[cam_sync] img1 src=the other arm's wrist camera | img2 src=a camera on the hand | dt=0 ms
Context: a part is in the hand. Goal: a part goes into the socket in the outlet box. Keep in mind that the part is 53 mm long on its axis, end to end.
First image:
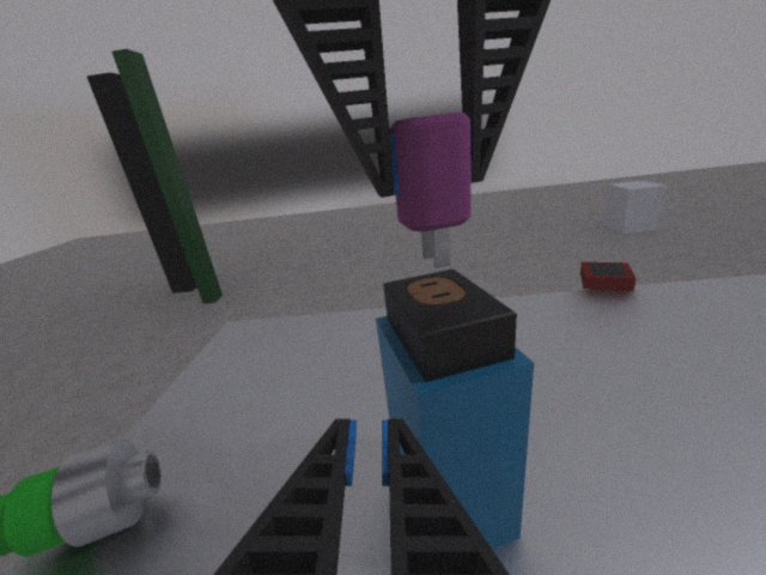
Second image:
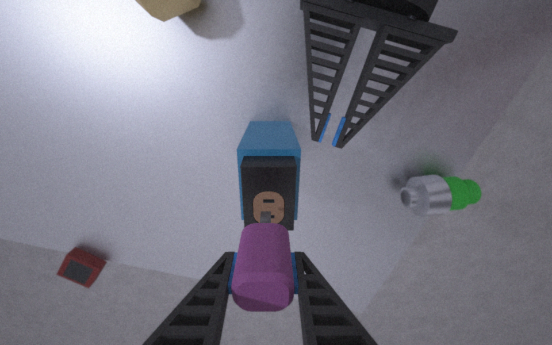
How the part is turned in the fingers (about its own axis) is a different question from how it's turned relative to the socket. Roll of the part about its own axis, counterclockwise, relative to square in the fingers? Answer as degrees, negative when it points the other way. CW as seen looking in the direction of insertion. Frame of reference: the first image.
0
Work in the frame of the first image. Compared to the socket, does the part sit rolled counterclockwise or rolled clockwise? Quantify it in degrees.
0°
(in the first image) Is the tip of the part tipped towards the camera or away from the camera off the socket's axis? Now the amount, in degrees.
0°
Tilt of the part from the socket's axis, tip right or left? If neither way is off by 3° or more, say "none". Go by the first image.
none
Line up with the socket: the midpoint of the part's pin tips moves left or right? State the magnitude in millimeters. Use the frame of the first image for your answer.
1 mm left
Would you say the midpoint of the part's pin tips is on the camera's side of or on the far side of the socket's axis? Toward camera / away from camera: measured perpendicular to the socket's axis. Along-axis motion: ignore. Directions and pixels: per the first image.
far side
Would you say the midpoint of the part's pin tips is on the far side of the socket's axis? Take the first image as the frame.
yes
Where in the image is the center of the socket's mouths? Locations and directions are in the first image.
(434, 289)
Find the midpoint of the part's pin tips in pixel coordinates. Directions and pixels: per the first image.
(436, 262)
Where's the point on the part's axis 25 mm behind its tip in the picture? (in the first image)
(432, 199)
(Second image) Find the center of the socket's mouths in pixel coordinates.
(268, 209)
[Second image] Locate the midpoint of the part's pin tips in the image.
(265, 220)
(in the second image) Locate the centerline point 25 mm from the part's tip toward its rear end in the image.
(264, 248)
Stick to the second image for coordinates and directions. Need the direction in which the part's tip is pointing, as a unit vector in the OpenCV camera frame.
[0.00, -0.41, 0.91]
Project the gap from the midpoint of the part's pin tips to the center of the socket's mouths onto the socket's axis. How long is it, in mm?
12 mm
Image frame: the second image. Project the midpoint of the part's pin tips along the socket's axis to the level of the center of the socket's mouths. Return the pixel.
(266, 210)
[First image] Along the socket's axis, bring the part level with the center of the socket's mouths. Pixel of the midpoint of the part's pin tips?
(437, 287)
